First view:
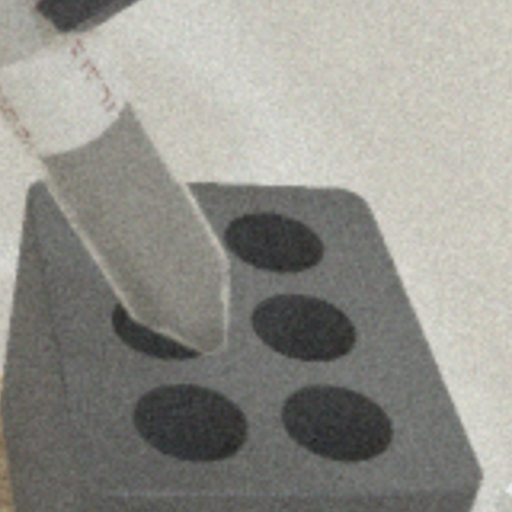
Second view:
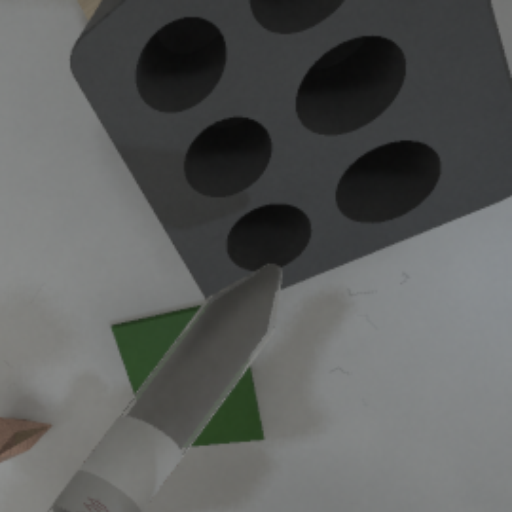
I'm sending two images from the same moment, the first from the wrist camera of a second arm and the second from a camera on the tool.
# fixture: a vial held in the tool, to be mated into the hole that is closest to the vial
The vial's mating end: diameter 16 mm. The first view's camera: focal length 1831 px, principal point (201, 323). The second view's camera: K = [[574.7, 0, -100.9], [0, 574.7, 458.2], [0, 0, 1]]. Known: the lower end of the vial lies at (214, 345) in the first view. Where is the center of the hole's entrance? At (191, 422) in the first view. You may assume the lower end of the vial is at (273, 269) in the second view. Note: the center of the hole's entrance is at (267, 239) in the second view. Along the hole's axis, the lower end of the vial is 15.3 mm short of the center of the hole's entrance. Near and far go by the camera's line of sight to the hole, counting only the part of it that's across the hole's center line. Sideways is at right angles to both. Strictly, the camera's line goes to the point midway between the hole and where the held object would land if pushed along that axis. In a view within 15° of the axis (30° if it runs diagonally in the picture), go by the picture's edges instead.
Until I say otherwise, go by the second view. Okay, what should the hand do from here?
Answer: Tilt the vial's rear end 30° right and 16° to the near side, pivoting on its tip. Shift the vial 1.0 mm left. Then guide it straight in.
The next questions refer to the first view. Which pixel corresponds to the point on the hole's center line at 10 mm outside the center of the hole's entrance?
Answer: (202, 372)
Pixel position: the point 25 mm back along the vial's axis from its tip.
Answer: (147, 234)
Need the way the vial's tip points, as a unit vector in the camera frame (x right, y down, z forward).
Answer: [0.37, 0.61, 0.70]
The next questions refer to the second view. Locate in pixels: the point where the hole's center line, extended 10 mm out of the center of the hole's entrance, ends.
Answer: (268, 259)
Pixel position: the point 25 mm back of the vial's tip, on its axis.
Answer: (211, 353)
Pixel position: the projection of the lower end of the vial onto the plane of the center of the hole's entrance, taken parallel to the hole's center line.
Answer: (272, 237)
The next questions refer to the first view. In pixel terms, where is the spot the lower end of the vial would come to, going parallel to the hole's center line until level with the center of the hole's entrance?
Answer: (197, 422)
